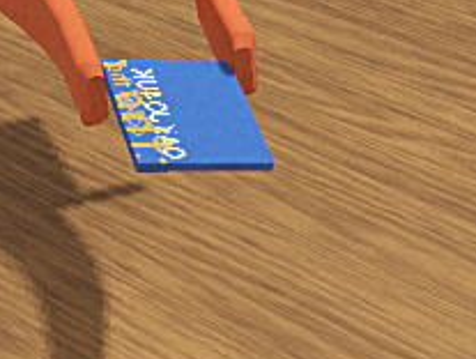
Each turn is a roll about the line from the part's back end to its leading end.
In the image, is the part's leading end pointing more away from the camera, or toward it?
Toward

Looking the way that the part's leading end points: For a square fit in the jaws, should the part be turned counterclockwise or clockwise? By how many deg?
13° clockwise
